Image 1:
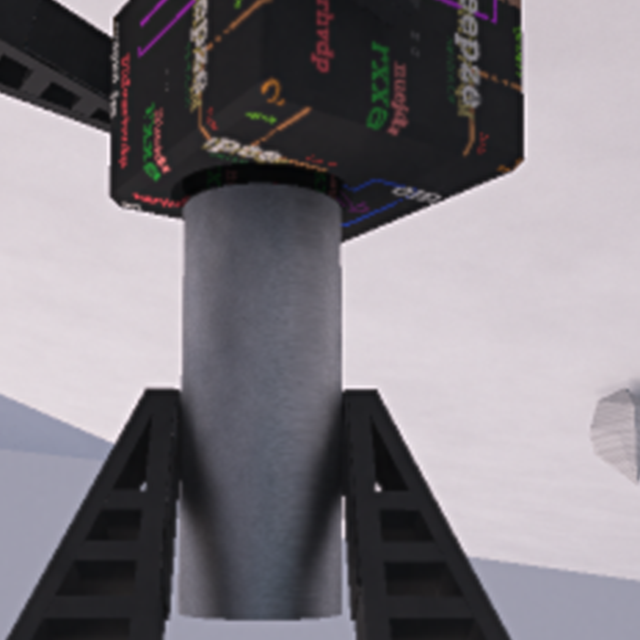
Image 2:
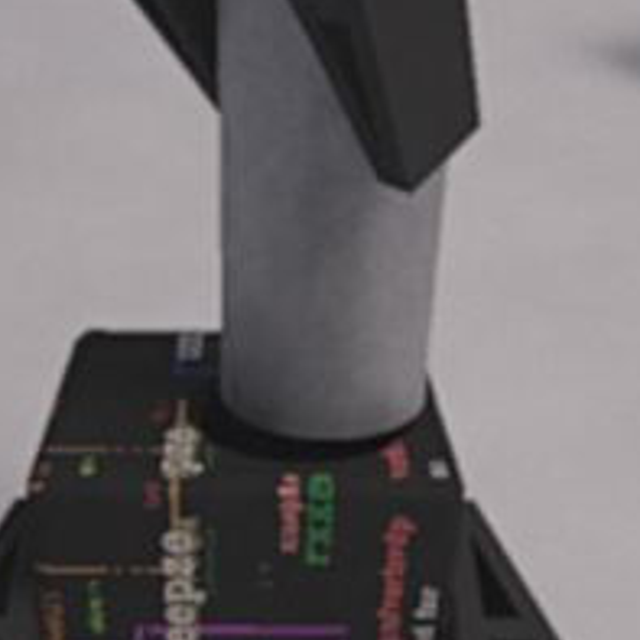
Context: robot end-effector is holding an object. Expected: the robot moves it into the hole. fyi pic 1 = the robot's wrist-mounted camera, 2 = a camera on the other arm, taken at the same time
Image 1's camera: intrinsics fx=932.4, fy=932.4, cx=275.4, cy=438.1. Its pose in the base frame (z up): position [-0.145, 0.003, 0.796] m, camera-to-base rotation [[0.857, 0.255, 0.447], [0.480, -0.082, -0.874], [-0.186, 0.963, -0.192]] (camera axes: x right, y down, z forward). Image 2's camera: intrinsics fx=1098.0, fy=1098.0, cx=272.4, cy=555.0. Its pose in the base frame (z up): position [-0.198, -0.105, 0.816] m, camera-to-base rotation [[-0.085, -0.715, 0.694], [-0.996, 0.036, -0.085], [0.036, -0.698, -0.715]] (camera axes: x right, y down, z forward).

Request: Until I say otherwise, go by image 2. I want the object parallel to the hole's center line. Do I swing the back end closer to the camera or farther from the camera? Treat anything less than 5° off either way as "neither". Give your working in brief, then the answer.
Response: If it were straight, the object would be seen about 65° from end-on
It's seen about 65° from end-on
Its back end leans 65 - 65 = 0°
=> neither
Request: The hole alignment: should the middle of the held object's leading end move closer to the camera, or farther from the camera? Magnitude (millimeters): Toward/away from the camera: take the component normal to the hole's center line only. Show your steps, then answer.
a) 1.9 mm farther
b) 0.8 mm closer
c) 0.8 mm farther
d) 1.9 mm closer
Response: Image 2: tip at (322, 391), hole at (299, 407)
Image 1: tip at (262, 212), hole at (262, 197)
Let g be the gap along the axis, d the offset away from image 2's camera, and s the offset to the right in image 2
s ≈ 2.7 mm
In image 2 it looks 2.0 mm out along the axis: 0.9 g + 0.44 d = 2.0
In image 1 it looks 0.0 mm across the axis (right is positive): 0.81 d - 0.58 s = 0.0
Solving: g = 1.3 mm, d = 1.9 mm
=> d
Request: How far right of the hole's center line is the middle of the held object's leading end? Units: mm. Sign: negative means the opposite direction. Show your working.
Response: Tip at (322, 391), hole at (299, 407)
Gap along the axis ≈ 1.2 mm
Pushed straight in, it lands at (322, 400)
Its miss has a component of 22.3 px right
Scale that way ≈ 8.2 px/mm
Offset = 22.3 / 8.2 = 2.7 mm
=> 2.7
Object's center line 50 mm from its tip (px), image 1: (260, 532)
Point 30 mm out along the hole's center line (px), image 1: (261, 391)
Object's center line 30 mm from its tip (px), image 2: (334, 135)
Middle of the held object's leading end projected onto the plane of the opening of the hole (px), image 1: (262, 205)
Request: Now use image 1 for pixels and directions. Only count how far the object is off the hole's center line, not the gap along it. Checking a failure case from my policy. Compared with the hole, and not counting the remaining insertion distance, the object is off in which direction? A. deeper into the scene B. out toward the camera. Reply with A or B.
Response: A
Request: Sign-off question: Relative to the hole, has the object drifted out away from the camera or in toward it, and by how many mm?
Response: Out away from the camera, 3.4 mm
